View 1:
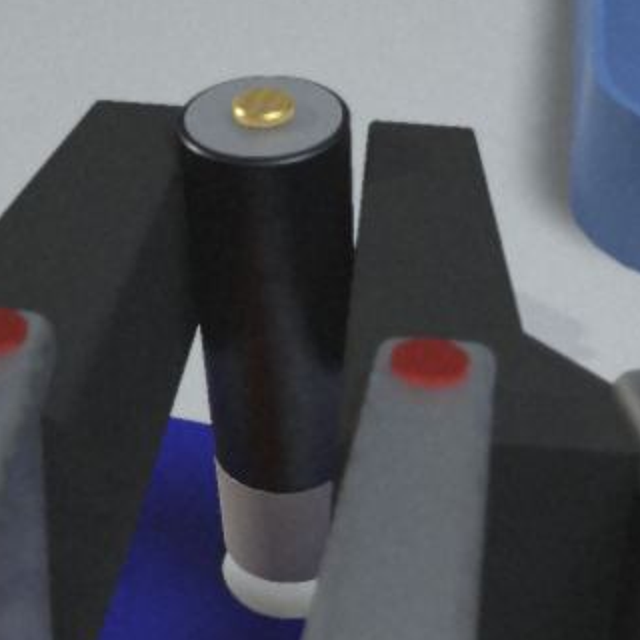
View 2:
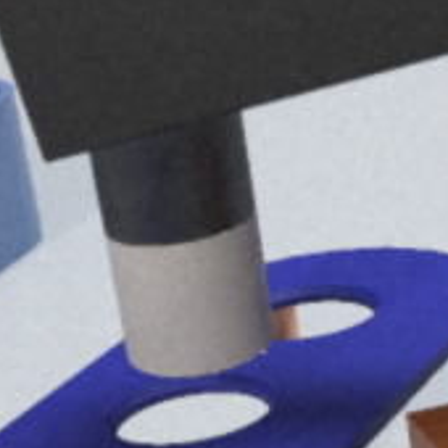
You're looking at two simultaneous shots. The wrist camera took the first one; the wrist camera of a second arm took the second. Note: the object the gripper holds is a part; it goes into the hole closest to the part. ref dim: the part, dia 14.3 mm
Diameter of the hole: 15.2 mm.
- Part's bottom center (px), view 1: (293, 532)
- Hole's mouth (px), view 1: (293, 557)
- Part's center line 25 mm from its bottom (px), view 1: (280, 348)
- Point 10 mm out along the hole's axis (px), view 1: (295, 491)
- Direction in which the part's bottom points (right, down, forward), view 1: [-0.01, 0.80, 0.60]
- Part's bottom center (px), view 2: (201, 347)
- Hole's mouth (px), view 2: (190, 407)
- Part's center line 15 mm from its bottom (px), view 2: (176, 199)
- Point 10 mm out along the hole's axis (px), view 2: (173, 311)
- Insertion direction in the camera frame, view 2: [0.16, 0.90, 0.40]
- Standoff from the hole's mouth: 6.2 mm
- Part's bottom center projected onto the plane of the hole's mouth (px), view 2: (211, 406)
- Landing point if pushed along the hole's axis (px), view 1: (292, 572)

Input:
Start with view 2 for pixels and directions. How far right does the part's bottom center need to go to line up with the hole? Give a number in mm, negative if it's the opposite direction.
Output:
-2.0

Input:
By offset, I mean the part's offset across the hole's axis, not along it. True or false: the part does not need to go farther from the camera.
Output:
False

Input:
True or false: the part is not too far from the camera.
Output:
True

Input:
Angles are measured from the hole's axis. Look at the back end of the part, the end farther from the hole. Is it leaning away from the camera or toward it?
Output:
Toward it
